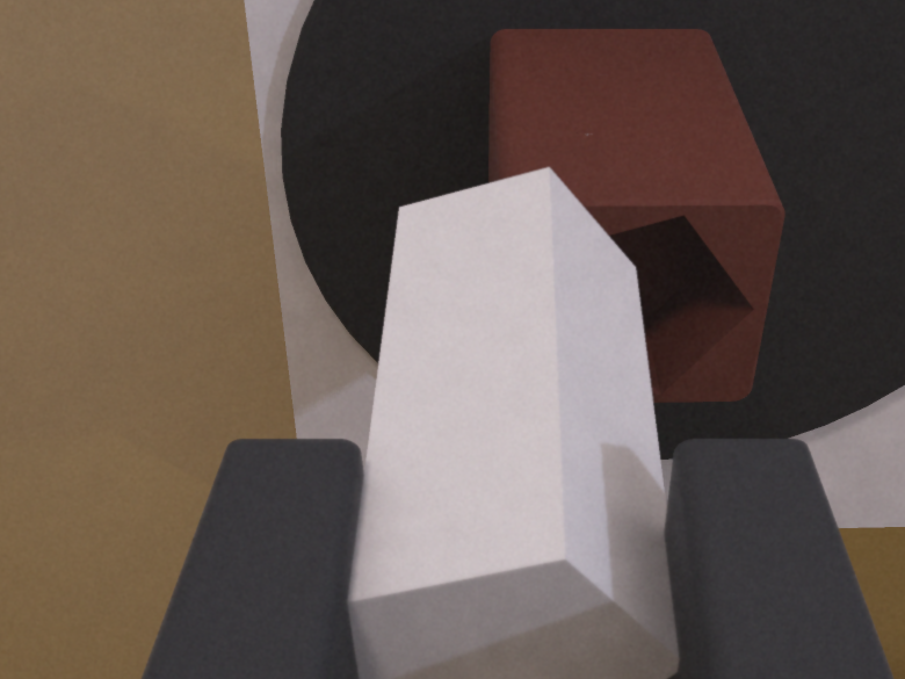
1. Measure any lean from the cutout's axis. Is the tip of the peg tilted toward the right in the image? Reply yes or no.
yes
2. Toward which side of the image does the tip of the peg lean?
Right
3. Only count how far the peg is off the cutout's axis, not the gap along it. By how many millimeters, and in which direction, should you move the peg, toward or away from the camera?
11.9 mm away from the camera
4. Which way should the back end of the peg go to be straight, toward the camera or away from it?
Toward the camera, by 3°.
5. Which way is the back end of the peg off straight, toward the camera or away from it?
Away from the camera, by 3°.
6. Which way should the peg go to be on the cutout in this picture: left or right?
right
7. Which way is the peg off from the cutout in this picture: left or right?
left
